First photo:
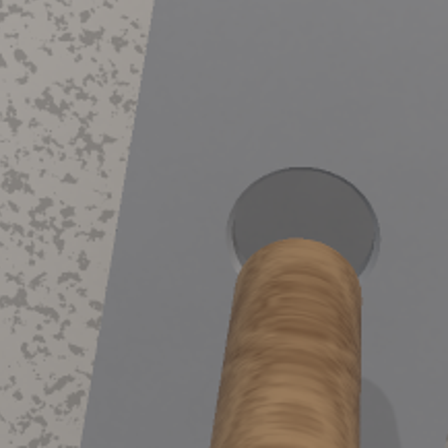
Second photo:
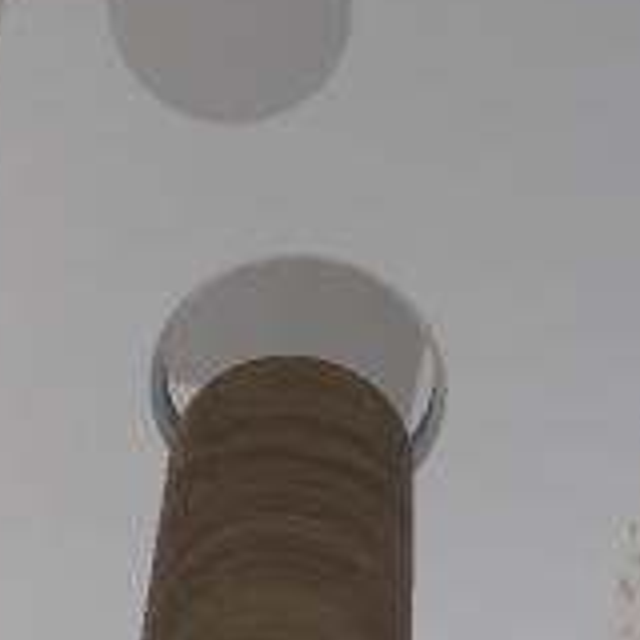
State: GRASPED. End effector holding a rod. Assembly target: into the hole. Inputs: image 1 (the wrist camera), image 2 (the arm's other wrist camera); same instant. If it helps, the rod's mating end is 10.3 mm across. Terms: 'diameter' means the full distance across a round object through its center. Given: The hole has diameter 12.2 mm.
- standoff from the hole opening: 8.7 mm
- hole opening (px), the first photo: [303, 238]
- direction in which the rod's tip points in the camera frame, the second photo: [0.05, -0.26, 0.96]

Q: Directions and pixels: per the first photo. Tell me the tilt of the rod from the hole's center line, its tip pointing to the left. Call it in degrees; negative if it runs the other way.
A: 0
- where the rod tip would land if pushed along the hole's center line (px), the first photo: [302, 247]
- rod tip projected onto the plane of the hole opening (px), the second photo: [299, 370]
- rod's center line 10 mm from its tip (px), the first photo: [292, 360]
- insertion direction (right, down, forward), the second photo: [0.05, -0.25, 0.97]
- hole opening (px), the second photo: [297, 388]
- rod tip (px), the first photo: [297, 296]
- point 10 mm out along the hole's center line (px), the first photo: [297, 294]
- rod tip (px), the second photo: [291, 466]
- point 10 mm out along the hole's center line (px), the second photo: [289, 501]

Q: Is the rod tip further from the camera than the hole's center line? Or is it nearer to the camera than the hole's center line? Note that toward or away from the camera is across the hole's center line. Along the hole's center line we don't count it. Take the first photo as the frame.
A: further

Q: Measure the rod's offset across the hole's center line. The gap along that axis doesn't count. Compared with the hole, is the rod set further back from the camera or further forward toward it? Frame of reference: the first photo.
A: Further back
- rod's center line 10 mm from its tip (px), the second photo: [281, 593]

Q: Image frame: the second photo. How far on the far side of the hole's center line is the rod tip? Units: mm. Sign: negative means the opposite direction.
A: -0.9

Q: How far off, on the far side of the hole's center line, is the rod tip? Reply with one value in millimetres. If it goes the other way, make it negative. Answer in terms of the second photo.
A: -0.9
